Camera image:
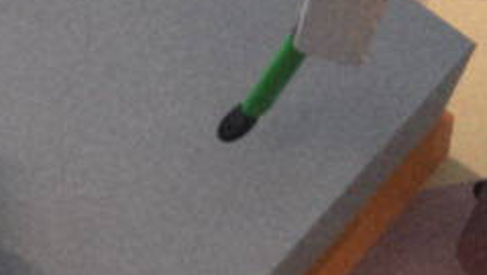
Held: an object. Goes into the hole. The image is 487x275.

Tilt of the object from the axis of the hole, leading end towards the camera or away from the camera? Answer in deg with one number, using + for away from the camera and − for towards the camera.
-29

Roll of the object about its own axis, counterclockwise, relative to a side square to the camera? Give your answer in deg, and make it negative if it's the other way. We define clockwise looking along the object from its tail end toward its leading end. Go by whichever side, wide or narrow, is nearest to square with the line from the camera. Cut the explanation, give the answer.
-13

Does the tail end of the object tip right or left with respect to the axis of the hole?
right

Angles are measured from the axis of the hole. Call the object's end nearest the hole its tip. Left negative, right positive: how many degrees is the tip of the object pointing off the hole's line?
-18°

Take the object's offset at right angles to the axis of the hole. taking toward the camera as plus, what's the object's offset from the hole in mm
+1.3 mm

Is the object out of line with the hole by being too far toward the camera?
Yes
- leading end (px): (256, 107)
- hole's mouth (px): (239, 121)
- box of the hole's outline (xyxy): [216, 100, 261, 142]
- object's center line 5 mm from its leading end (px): (277, 75)
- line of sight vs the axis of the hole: 30 degrees
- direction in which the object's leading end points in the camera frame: [-0.50, 0.75, 0.44]

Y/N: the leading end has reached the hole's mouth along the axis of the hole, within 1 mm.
no
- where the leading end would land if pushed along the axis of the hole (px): (249, 134)
